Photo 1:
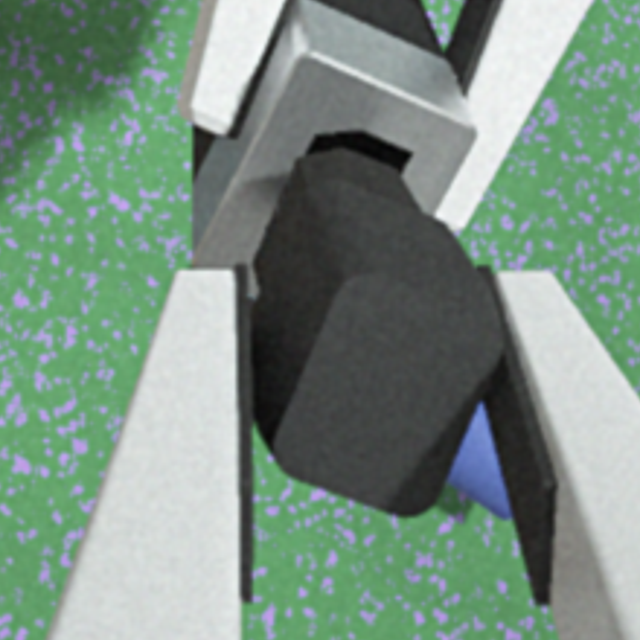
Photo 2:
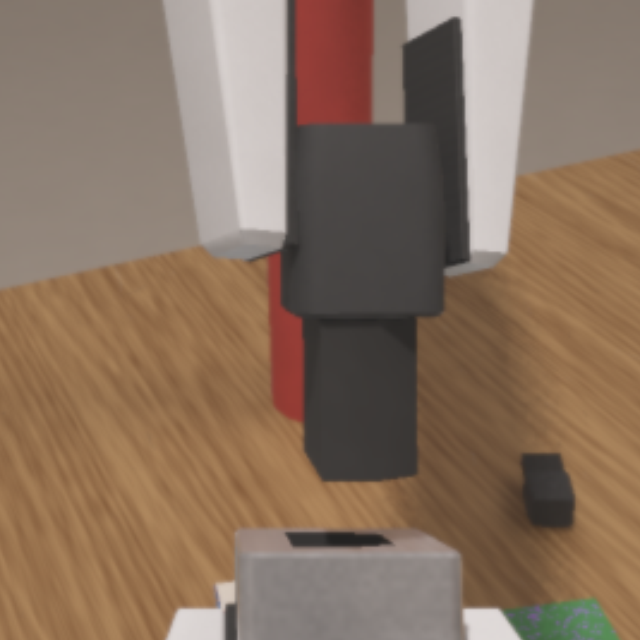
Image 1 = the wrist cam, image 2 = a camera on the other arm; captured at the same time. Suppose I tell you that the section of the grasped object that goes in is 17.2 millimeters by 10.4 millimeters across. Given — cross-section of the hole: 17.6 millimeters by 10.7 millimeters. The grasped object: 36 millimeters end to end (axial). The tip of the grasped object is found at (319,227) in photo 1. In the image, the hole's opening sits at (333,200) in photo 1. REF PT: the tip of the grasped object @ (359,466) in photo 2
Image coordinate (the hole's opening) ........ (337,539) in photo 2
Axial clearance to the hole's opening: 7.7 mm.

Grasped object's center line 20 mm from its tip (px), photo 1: (352,309)
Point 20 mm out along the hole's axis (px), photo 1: (352,300)
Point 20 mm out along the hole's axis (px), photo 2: (335,352)
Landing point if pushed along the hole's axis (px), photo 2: (360,539)
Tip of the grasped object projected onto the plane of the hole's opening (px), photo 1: (313,192)

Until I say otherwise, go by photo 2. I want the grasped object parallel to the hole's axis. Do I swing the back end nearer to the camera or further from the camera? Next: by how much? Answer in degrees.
8 deg further

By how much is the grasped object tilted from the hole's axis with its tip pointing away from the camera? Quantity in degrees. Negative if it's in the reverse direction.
8

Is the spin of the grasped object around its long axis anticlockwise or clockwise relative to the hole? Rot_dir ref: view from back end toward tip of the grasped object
Anticlockwise

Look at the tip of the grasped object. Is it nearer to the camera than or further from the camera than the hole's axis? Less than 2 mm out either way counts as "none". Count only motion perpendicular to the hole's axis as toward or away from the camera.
none

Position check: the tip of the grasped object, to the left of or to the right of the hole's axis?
Right

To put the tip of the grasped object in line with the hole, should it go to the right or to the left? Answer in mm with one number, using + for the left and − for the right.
2.5

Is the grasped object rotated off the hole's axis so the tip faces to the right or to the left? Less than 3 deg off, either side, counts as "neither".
neither

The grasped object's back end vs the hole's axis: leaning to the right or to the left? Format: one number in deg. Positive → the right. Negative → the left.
0

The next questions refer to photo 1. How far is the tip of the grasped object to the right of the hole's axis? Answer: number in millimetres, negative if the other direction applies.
-2.0

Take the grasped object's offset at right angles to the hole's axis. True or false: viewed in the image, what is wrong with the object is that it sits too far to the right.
False
